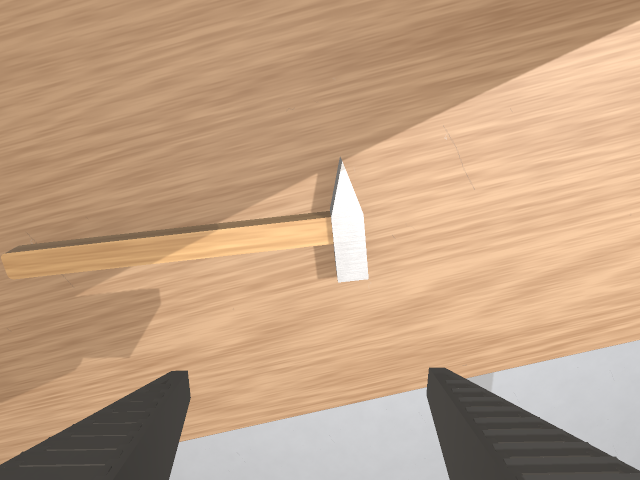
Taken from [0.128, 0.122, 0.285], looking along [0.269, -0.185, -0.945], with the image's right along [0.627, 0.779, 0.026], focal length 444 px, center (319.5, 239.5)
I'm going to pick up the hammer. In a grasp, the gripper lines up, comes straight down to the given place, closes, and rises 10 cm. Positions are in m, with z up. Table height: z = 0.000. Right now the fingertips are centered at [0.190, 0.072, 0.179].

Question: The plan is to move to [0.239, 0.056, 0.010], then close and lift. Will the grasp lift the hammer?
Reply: No
